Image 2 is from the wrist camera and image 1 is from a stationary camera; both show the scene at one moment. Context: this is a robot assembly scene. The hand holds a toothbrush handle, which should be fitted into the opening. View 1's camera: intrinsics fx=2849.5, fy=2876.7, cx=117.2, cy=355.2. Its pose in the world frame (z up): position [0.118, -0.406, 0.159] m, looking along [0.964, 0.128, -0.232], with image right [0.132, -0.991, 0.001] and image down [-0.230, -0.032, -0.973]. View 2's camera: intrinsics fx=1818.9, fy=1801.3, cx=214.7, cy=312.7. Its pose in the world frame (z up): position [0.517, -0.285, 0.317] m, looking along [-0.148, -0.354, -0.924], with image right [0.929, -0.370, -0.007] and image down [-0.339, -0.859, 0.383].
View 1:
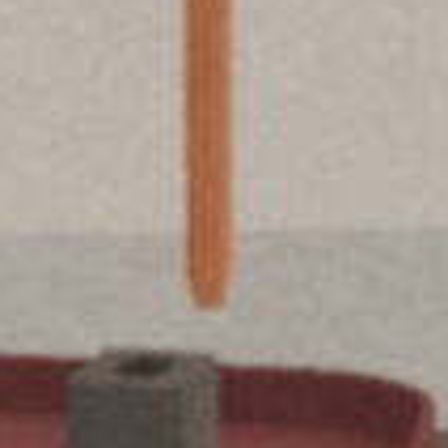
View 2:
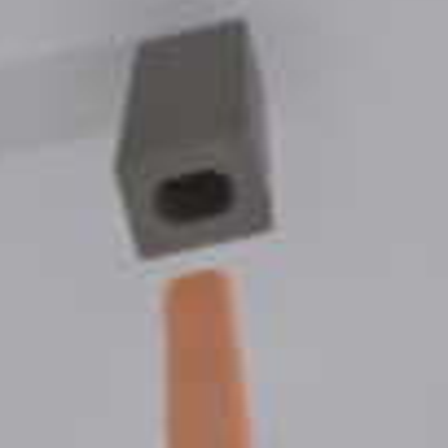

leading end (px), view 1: (210, 305)
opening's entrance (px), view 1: (143, 367)
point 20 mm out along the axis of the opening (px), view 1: (144, 216)
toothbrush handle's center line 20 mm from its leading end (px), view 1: (209, 150)
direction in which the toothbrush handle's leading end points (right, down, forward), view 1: [0.01, 0.98, 0.18]
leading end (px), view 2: (197, 281)
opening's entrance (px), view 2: (194, 197)
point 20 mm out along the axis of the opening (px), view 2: (191, 245)
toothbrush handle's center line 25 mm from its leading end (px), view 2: (202, 345)
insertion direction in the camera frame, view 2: [0.01, -0.38, 0.92]
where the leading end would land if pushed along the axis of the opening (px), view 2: (198, 258)
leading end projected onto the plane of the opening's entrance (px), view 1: (209, 374)

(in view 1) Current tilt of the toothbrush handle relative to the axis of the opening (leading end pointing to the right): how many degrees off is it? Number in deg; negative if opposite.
1

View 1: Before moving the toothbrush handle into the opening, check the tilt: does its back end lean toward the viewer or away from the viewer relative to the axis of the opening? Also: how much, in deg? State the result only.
3 deg away

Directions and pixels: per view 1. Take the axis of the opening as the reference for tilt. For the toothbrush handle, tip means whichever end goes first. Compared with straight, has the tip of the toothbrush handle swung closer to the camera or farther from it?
closer

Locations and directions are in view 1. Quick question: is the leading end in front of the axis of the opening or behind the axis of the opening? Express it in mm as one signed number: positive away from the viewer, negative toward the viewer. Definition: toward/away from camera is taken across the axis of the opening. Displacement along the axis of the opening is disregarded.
-4.0

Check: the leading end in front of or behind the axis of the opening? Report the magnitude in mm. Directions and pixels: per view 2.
9.5 mm behind

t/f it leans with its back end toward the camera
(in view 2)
true

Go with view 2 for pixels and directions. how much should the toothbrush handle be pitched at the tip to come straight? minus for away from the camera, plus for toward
+2°

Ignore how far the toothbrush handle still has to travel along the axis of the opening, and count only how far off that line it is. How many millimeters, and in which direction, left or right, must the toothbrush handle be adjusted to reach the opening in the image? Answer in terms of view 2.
1.1 mm, left

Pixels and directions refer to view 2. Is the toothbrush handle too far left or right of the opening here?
right
